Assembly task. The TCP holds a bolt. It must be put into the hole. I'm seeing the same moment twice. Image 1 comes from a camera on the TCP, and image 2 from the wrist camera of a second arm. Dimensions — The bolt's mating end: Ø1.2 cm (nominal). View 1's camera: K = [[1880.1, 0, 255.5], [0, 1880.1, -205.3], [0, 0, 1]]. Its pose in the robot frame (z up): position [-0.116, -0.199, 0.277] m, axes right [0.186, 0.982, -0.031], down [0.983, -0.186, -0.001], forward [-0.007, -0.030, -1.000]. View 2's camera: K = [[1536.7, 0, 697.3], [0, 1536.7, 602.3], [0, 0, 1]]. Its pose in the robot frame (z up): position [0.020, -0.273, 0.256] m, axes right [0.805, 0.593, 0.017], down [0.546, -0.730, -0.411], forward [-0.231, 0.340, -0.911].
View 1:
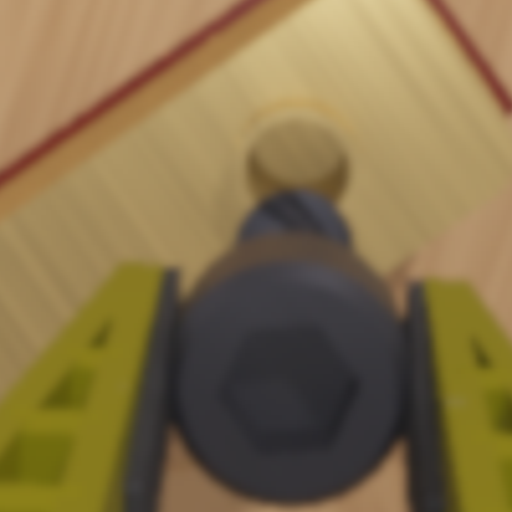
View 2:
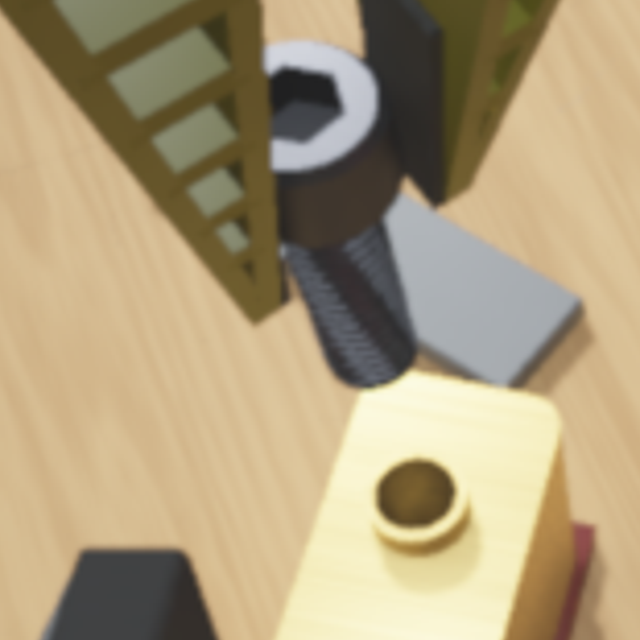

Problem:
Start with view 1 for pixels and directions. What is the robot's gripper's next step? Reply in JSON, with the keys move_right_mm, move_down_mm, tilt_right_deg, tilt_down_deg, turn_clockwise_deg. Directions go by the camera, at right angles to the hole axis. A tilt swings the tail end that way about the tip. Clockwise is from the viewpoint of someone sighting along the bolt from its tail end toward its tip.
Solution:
{"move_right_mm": -0.1, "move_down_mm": -0.1, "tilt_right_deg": 0, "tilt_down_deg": 0, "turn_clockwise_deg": 0}
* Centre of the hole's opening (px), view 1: [297, 171]
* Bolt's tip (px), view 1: [295, 247]
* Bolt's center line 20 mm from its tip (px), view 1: [292, 302]
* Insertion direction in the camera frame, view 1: [0.03, 0.00, 1.00]
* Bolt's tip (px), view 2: [372, 353]
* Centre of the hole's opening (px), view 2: [415, 493]
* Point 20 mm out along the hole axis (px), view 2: [393, 423]
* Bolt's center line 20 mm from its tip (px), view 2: [341, 254]
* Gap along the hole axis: 36.7 mm
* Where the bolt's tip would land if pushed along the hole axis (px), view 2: [416, 493]
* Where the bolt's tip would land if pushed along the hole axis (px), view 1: [298, 172]

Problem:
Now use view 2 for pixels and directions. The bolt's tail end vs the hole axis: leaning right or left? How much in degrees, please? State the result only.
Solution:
0 degrees
